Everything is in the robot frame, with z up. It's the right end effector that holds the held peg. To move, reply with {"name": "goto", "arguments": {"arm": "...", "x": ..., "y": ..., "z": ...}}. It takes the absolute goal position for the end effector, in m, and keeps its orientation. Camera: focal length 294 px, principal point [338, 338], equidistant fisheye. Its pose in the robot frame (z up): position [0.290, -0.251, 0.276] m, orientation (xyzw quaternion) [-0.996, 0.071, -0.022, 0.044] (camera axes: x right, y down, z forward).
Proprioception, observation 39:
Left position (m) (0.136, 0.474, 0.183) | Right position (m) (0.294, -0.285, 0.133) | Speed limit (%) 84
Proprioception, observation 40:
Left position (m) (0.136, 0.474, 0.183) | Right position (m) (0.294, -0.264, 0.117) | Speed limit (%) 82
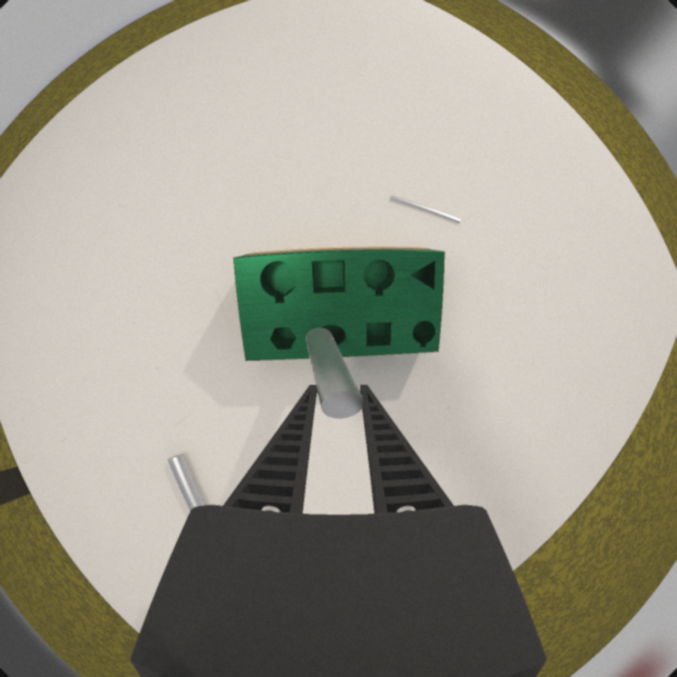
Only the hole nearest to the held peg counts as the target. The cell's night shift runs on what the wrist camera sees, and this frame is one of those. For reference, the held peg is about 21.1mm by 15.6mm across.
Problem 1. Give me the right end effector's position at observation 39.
(0.294, -0.285, 0.133)
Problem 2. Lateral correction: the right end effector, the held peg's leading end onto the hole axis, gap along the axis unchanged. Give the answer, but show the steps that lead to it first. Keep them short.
Now at (0.294, -0.264, 0.117)
Move by (0.010, -0.001, 0.000)
x: 0.294 + 0.010 = 0.304
y: -0.264 - 0.001 = -0.265
z: 0.117 + 0.000 = 0.117
So: {"name": "goto", "arguments": {"arm": "right", "x": 0.304, "y": -0.265, "z": 0.117}}
